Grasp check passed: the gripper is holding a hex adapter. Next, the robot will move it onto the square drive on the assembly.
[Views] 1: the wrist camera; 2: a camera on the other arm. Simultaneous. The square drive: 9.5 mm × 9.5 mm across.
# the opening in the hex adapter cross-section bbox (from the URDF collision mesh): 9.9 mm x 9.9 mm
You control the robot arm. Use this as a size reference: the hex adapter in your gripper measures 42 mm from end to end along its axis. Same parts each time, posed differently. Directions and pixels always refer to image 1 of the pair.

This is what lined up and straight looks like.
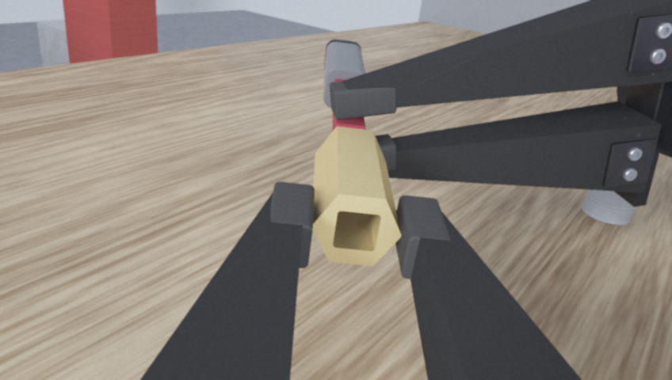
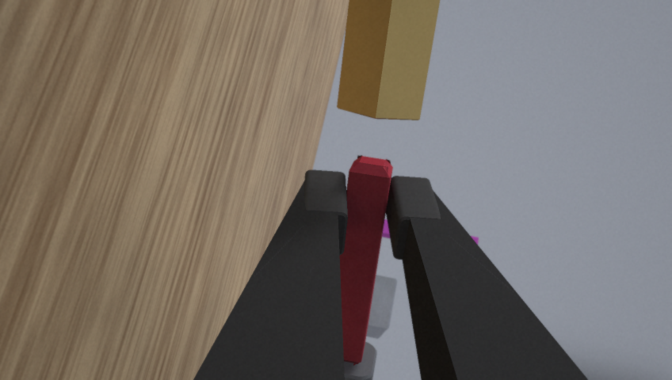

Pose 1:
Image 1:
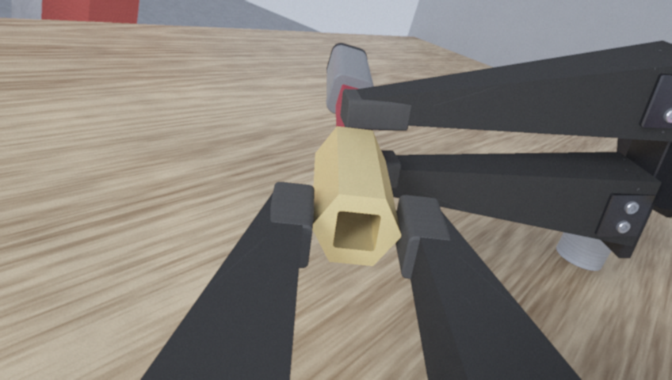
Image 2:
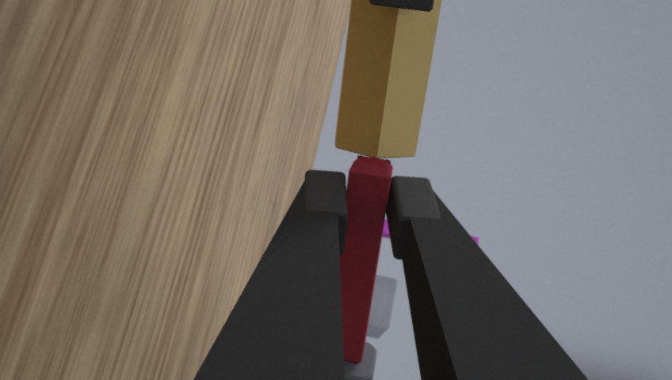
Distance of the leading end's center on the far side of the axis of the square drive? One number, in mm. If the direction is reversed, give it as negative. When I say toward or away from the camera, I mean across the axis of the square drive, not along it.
-0.3

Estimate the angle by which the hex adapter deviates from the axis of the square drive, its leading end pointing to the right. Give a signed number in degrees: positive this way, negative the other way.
0.0

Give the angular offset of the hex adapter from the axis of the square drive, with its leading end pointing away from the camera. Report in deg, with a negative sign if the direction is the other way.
0.0

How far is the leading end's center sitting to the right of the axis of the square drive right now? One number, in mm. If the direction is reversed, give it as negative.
-1.8

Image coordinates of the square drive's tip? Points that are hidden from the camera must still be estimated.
(356, 153)

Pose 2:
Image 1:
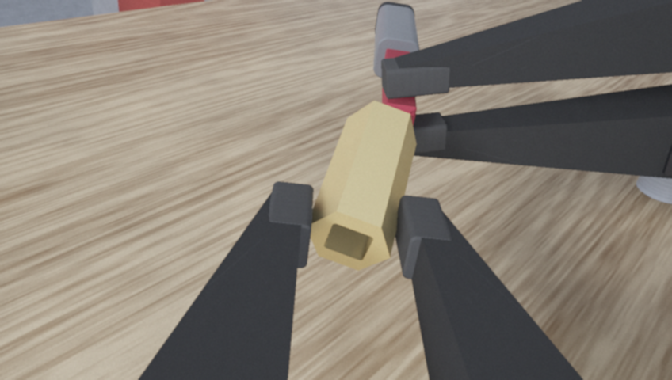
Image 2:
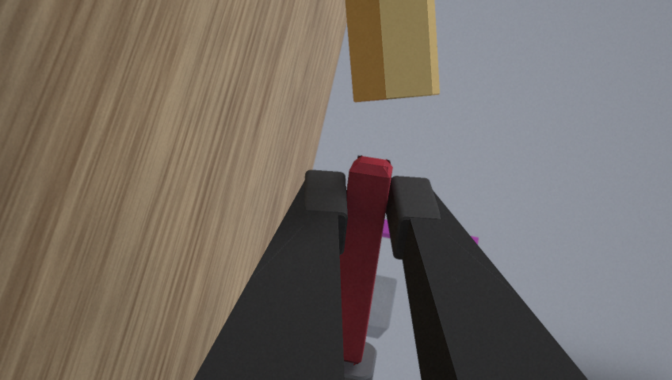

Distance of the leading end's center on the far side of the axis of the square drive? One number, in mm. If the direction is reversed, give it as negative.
-4.3

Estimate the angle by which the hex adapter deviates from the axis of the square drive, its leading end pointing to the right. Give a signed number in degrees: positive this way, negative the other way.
10.8

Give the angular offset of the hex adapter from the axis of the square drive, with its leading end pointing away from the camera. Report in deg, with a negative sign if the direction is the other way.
-11.4

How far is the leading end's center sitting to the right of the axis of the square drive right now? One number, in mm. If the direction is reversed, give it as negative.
-5.0

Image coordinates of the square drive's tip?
(399, 121)

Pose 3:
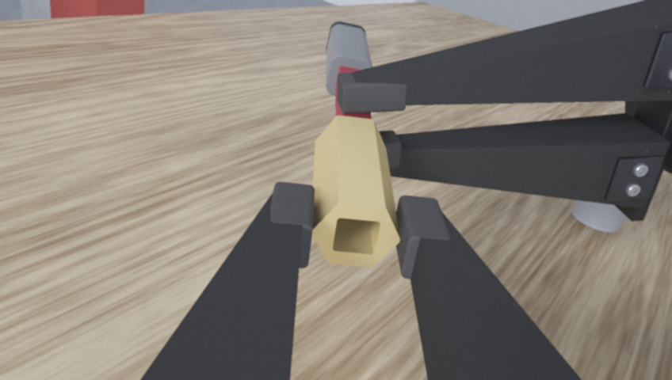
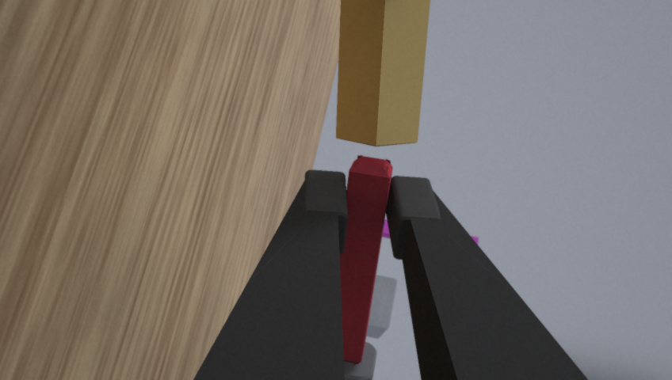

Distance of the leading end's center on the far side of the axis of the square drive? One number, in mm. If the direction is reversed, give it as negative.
-0.4

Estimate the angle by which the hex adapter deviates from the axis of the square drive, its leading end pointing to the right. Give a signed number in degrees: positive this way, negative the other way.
0.5

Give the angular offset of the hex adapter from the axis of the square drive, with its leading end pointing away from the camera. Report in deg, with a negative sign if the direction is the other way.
-4.5

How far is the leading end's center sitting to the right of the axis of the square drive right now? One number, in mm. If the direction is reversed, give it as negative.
-1.3

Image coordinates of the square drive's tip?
(354, 137)
